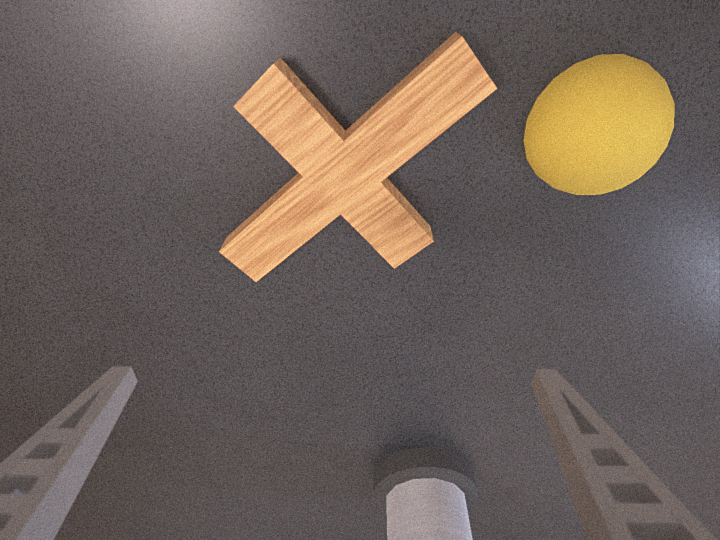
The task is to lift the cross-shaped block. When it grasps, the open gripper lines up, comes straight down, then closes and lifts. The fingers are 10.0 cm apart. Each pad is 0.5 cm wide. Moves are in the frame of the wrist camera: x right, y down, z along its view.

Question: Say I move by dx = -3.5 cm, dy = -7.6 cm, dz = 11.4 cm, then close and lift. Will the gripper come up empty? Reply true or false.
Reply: true

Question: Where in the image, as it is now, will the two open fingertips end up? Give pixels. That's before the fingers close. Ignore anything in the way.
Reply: [180, 173] and [376, 172]

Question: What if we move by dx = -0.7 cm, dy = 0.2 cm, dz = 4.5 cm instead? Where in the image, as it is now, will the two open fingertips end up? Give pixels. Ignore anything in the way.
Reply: [179, 350] and [463, 351]

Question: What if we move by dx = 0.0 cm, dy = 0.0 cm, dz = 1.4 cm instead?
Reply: [160, 362] and [513, 364]

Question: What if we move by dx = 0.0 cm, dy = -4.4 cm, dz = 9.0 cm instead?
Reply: [235, 231] and [454, 231]

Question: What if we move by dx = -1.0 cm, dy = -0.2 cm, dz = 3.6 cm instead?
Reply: [158, 342] and [458, 343]

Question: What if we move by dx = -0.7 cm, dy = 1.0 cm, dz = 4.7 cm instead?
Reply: [183, 370] and [462, 372]

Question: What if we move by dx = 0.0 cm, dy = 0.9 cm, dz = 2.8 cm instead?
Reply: [179, 381] and [498, 384]

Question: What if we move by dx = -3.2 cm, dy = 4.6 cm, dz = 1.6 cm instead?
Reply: [53, 518] and [399, 523]

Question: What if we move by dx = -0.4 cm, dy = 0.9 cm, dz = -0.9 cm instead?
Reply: [95, 420] and [530, 424]
